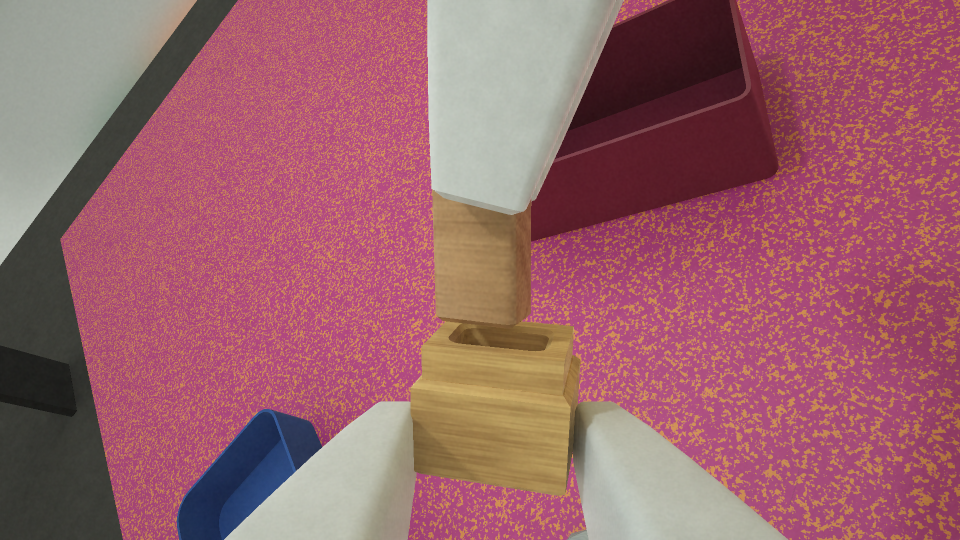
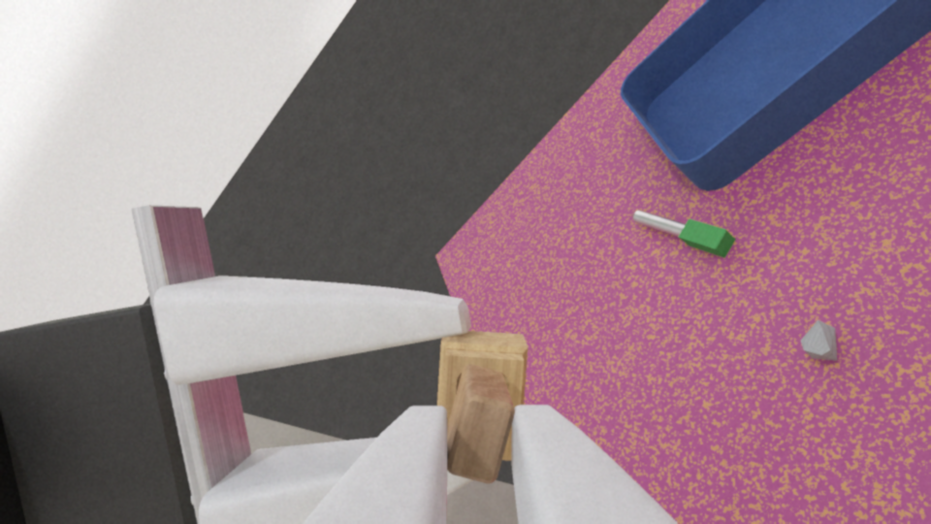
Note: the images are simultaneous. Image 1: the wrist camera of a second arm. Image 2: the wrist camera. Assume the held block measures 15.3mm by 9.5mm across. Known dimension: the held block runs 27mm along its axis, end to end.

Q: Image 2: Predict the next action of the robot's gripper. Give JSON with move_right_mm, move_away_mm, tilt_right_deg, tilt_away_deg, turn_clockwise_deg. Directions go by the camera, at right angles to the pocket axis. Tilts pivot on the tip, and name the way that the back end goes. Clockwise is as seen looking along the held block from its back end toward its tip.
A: {"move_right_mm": 1.1, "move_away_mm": 3.3, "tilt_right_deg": -2, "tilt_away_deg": 2, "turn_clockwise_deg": -12}
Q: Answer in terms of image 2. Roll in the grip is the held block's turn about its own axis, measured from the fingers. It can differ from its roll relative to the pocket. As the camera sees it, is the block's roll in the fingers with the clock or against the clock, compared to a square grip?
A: with the clock
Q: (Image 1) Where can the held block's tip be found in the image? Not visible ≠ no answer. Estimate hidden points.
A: (483, 318)
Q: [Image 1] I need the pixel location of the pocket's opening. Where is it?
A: (502, 335)
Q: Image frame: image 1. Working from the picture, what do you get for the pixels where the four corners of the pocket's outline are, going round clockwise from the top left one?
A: (466, 322), (550, 330), (543, 350), (450, 340)
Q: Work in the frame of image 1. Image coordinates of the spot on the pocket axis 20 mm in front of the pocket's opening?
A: (505, 224)
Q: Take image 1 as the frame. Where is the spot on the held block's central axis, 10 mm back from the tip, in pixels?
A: (482, 263)
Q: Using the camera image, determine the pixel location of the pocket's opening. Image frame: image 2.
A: (481, 408)
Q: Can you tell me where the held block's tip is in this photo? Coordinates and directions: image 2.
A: (476, 399)
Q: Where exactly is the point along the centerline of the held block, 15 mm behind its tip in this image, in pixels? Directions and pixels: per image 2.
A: (478, 420)
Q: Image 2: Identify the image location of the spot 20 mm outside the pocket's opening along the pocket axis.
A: (481, 442)
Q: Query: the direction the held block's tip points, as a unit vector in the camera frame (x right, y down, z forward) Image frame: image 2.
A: [-0.01, -0.04, 1.00]
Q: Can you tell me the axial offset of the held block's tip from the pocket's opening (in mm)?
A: 3.2
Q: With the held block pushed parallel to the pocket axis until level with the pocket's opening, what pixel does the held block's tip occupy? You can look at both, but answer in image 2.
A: (476, 394)
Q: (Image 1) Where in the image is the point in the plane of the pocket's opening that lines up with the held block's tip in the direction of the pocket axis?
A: (483, 336)
